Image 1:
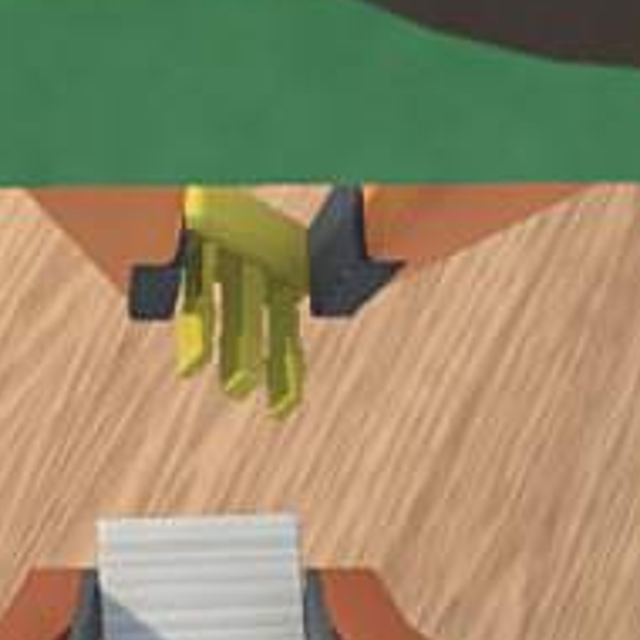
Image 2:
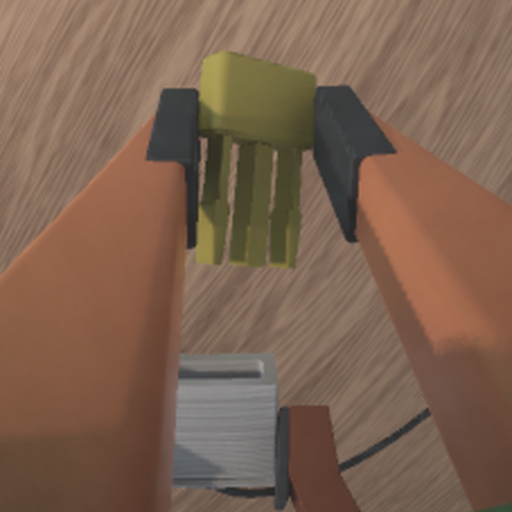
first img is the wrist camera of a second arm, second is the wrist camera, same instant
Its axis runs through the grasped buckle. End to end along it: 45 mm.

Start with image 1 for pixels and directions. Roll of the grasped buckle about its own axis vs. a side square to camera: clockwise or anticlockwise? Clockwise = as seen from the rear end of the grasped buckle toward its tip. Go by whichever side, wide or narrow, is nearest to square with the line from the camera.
anticlockwise

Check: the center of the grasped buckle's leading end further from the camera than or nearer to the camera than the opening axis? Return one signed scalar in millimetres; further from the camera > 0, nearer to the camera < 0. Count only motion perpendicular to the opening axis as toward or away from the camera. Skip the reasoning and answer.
6.6

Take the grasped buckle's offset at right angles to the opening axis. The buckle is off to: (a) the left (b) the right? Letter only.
b

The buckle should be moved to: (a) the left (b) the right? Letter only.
a

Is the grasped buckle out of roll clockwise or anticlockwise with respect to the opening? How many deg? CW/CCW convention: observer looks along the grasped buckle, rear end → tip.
30.5° anticlockwise

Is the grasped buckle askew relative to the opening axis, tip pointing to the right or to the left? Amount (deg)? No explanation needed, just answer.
3.5° left

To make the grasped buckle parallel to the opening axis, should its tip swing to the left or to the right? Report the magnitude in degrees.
3.5° right

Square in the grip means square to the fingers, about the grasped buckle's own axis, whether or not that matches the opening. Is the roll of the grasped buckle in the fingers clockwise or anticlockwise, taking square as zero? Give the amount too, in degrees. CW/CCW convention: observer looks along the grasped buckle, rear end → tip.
31.7° anticlockwise

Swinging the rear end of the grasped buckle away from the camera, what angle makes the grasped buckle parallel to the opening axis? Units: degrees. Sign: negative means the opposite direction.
-23.7

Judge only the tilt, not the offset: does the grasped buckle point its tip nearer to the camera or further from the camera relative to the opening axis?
nearer
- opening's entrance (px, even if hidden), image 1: [196, 524]
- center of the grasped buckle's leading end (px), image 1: [241, 388]
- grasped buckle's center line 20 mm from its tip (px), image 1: [242, 302]
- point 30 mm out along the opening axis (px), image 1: [188, 336]
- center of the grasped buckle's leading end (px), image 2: [246, 266]
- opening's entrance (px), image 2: [205, 369]
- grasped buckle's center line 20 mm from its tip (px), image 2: [254, 174]
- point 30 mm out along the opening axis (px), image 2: [203, 246]
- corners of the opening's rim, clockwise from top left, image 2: [149, 359], [261, 359], [264, 377], [146, 378]
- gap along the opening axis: 22.8 mm
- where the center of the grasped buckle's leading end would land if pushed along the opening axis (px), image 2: [246, 354]
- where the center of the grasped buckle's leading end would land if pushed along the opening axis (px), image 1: [250, 528]

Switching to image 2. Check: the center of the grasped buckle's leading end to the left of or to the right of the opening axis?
right

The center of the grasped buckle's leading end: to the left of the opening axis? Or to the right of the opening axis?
right

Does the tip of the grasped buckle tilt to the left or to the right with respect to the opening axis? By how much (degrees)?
5.3° left

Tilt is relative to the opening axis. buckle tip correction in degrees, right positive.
5.3
